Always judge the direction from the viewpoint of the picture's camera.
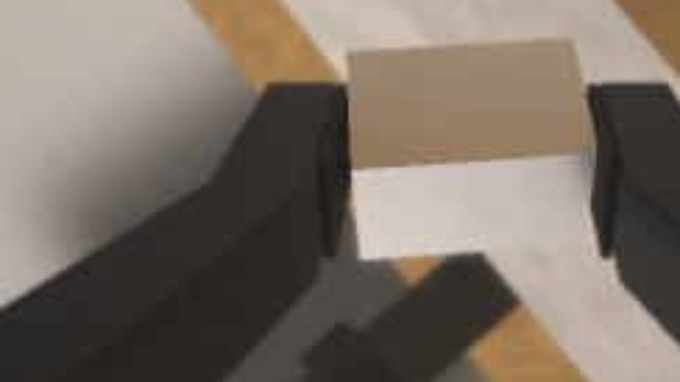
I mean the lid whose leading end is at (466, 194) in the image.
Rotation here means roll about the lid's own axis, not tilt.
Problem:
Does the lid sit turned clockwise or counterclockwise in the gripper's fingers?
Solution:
Counterclockwise
